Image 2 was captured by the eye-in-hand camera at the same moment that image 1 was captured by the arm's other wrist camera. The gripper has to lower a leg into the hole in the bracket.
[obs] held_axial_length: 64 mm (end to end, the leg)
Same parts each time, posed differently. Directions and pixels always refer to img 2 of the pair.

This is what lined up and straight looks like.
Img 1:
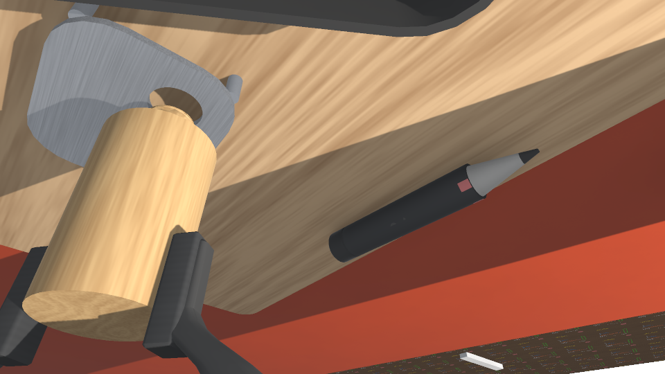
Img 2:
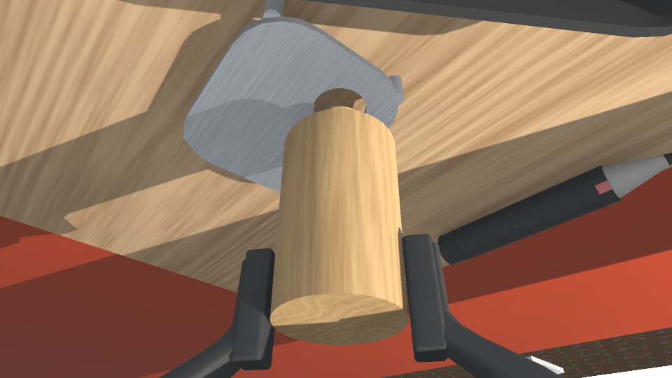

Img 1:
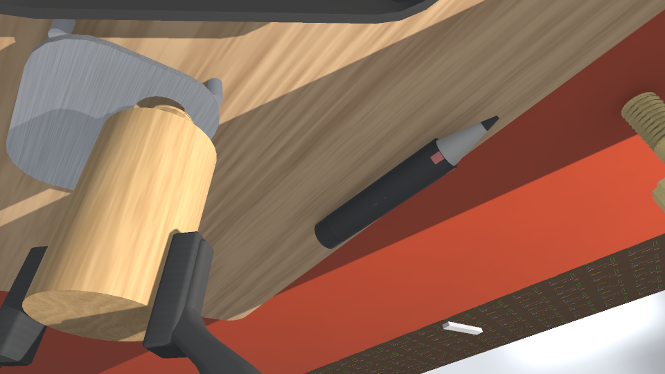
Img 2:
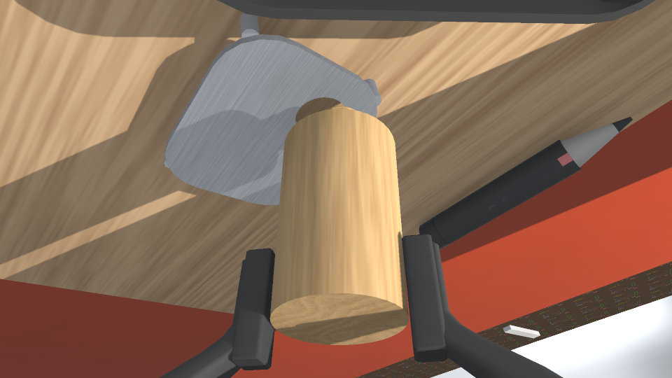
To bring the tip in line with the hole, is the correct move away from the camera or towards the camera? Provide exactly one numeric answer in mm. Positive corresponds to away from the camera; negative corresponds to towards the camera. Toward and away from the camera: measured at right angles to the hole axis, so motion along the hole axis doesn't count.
3.1

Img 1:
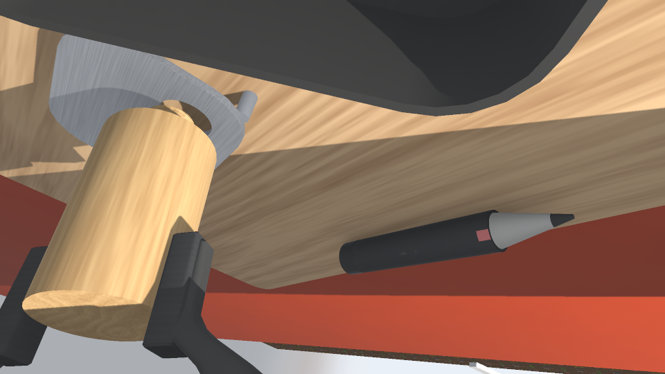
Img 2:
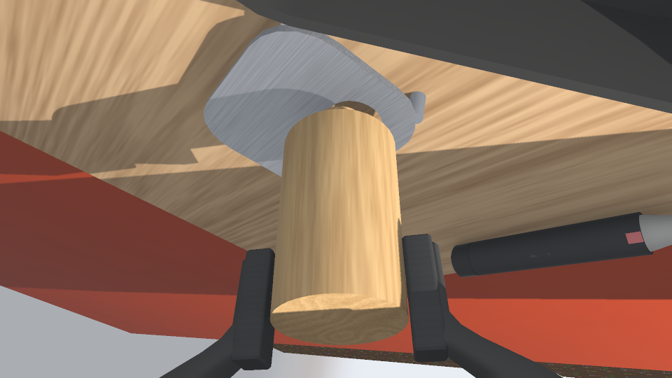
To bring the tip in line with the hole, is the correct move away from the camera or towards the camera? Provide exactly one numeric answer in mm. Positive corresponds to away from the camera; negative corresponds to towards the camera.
-1.1
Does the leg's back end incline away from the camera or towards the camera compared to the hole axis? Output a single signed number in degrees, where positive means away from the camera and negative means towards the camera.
-8.2

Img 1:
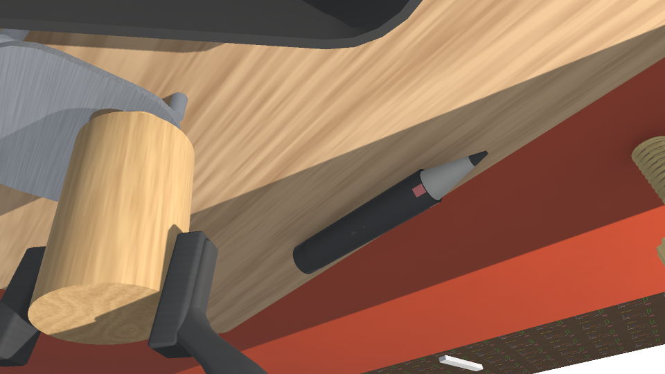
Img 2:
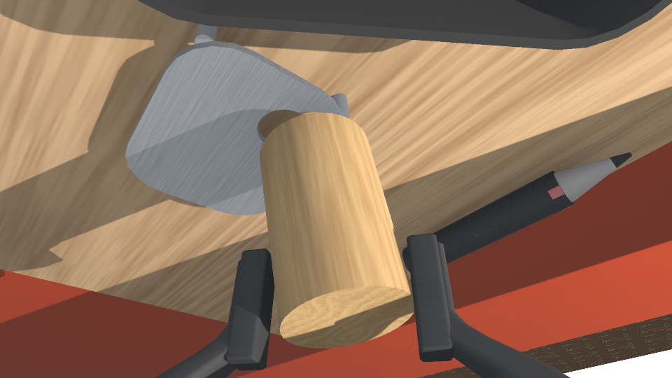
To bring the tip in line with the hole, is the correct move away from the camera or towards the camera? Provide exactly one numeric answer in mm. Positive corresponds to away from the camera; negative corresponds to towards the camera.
1.2
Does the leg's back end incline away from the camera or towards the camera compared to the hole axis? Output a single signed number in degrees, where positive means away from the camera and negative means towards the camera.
-1.4
